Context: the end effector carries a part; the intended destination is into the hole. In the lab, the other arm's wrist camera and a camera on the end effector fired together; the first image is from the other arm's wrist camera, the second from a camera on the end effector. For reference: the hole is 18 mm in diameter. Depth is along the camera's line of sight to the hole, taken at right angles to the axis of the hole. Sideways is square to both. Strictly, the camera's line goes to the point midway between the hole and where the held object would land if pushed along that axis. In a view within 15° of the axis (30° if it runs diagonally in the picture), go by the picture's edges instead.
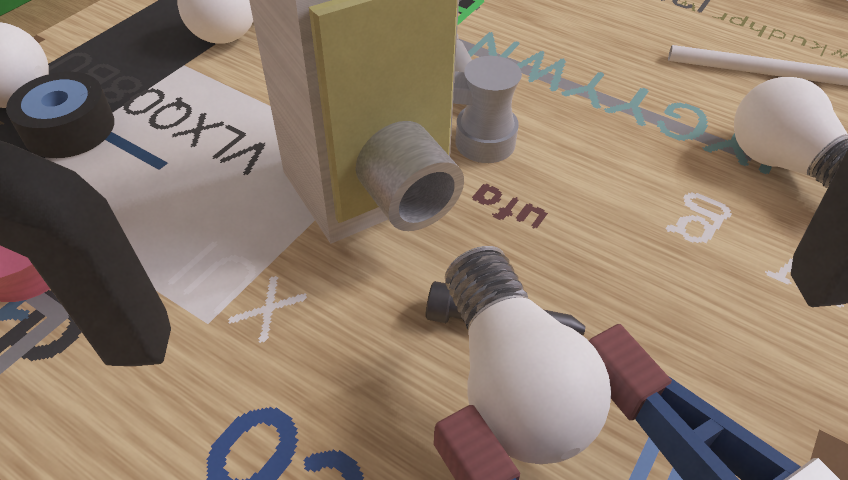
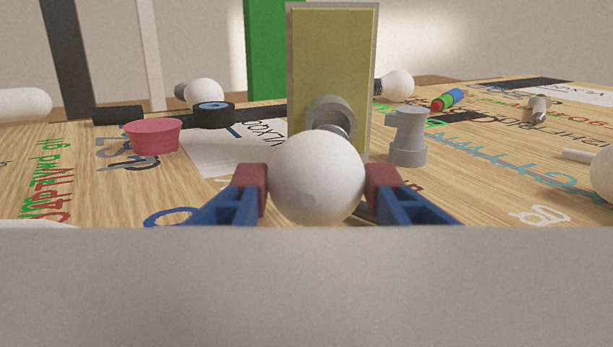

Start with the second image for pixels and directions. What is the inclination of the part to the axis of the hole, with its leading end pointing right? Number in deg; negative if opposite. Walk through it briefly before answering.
Leading end at [329, 143]
50 mm back along its center line: [308, 198]
If it were straight, that would be at [342, 200]
The difference has a component of 32.3 px left
At about 3.56 px/mm, that's 32.3 / 3.56 = 9.1 mm
Its rear end leans asin(9.1 / 50) = 10° that way, so its leading end points right
=> 10

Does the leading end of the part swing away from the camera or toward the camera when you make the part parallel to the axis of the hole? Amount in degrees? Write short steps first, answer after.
Leading end at [329, 143]
50 mm back along its center line: [308, 198]
If it were straight, that would be at [342, 200]
The difference has a component of 8.6 px toward the camera
At about 3.2 px/mm, that's 8.6 / 3.2 = 2.7 mm
Its rear end leans asin(2.7 / 50) = 3° that way, so its leading end points away from the camera
=> Toward, 3°

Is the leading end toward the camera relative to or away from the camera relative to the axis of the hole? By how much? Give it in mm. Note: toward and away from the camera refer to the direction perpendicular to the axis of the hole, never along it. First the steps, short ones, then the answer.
The second image: leading end at [329, 143], hole at [331, 128]
The first image: leading end at [474, 267], hole at [427, 197]
Let g be the gap along the axis, d the offset away from the second image's camera, and s the offset to the right in the second image
s ≈ -2.4 mm
In the second image it looks 5.7 mm out along the axis: 0.29 g + 0.96 d + 0.02 s = 5.7
In the first image it looks 20.9 mm out along the axis: 0.81 g + 0.58 d + 0.12 s = 20.9
Solving: g = 27.9 mm, d = -2.4 mm
=> Toward, 2.4 mm
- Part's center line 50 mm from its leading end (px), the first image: [567, 447]
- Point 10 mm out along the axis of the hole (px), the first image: [446, 221]
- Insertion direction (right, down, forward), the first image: [-0.51, -0.66, 0.55]
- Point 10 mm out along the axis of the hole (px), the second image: [333, 134]
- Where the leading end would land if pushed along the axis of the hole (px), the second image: [325, 124]
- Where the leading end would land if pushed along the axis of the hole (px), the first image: [418, 197]

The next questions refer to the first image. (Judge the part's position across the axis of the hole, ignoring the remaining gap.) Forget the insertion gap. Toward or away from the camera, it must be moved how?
Away from the camera

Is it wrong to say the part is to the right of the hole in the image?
Yes

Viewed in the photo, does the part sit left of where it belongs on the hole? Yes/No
Yes
